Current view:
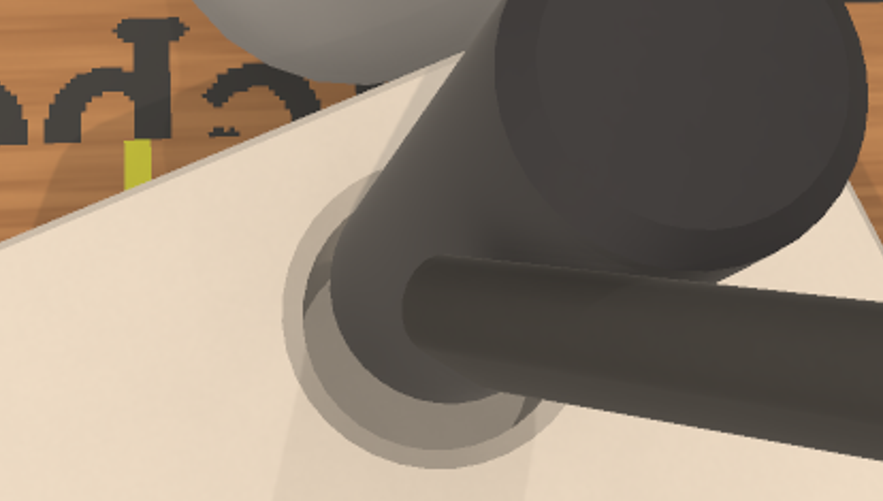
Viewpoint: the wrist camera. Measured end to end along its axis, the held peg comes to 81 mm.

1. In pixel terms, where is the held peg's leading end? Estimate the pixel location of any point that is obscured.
(445, 286)
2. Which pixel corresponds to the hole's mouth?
(440, 310)
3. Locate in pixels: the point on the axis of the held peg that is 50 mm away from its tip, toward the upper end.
(568, 179)
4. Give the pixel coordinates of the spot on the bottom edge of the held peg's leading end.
(442, 384)
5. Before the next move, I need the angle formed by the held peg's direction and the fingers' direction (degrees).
32.7°
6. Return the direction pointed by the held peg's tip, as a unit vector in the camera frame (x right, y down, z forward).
[-0.26, 0.26, 0.93]
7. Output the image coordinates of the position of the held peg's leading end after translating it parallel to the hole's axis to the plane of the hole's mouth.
(443, 291)
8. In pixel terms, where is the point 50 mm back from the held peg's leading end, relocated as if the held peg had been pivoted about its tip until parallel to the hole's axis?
(516, 148)
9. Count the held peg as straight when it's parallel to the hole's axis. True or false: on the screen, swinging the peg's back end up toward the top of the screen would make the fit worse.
False
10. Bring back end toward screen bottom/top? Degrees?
Toward screen top, 2.4°
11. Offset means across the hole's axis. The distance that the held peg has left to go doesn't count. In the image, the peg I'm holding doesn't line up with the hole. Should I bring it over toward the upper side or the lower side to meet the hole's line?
lower
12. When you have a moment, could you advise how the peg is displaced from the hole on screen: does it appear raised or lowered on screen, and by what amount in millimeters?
Raised, 1.9 mm
